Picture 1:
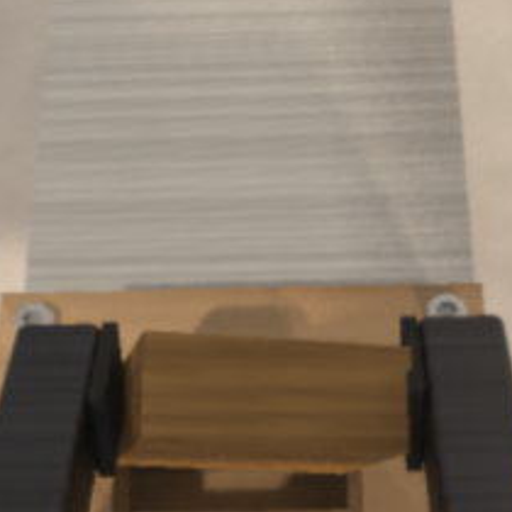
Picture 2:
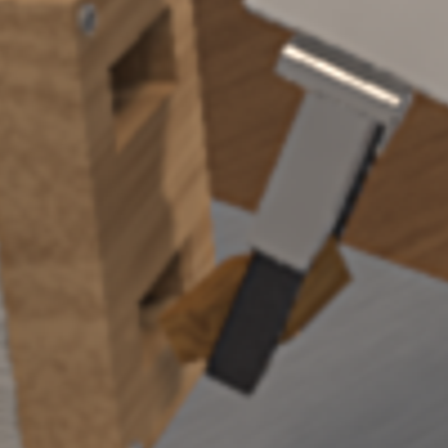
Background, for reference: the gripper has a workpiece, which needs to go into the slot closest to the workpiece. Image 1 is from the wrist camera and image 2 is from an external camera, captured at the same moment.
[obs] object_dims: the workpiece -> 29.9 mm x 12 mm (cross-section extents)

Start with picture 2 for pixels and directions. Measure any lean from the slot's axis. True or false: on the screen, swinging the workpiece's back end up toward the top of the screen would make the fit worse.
True
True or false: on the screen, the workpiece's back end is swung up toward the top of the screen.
True
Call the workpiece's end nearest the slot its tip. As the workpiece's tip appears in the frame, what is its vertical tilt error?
Tip tilted down
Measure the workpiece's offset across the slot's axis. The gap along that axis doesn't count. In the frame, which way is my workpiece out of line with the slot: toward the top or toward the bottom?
bottom
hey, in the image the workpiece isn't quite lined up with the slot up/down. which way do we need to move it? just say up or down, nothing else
up
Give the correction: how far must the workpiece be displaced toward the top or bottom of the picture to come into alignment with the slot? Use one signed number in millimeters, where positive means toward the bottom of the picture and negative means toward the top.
-1.2 mm
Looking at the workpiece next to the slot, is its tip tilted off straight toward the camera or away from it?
Its tip is tilted off away from the camera.
